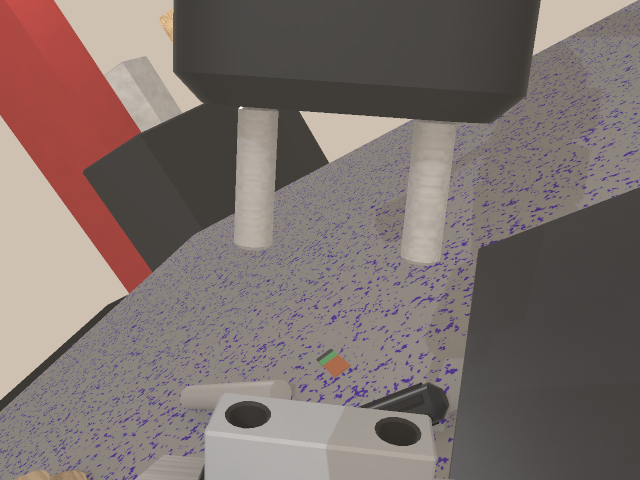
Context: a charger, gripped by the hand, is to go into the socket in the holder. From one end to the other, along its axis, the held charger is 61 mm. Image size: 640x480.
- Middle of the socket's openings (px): (322, 422)
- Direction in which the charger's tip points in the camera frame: [-0.07, 0.97, 0.25]
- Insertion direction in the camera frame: [-0.07, 0.95, 0.31]
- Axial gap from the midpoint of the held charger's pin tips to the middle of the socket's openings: 22.7 mm
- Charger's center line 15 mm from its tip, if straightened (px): (346, 120)
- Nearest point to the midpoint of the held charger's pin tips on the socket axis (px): (335, 253)
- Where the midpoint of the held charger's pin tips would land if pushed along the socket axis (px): (322, 424)
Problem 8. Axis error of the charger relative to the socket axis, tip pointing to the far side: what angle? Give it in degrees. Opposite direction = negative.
-4
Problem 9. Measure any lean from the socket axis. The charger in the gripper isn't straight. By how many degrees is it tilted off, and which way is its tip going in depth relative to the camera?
4°, tip toward the camera
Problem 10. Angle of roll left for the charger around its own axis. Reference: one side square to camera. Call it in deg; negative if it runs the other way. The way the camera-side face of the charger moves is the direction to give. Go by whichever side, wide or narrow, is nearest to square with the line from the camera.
3
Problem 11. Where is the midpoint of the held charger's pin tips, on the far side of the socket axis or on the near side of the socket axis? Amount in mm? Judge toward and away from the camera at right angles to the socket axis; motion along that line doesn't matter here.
0.3 mm to the near side
